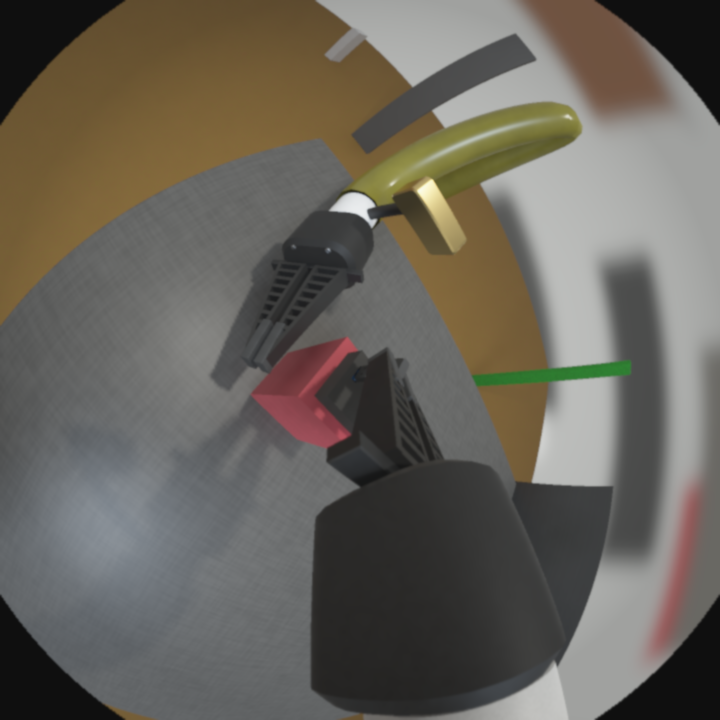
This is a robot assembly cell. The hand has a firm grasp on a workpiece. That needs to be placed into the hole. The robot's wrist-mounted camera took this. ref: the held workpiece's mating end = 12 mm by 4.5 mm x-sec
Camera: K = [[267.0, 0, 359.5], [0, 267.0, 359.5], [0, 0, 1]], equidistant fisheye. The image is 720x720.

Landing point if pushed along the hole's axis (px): (357, 374)

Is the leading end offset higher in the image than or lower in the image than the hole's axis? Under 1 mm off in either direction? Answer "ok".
ok

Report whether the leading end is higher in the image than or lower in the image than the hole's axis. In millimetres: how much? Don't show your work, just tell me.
0 mm
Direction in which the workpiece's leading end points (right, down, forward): [-0.67, 0.12, 0.73]

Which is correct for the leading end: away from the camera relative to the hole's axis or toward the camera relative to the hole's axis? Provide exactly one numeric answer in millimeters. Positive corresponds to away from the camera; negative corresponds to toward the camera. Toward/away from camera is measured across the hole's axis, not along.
-1
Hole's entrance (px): (358, 374)

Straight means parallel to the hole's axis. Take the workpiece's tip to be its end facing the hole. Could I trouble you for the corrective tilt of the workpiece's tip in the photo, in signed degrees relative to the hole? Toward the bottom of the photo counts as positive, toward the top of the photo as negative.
-2°

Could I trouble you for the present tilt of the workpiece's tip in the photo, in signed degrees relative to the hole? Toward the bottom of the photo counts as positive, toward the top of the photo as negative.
+2°
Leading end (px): (359, 374)
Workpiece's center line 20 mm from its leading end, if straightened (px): (380, 372)
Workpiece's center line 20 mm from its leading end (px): (380, 371)
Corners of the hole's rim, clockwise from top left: (360, 365), (364, 370), (355, 383), (351, 378)
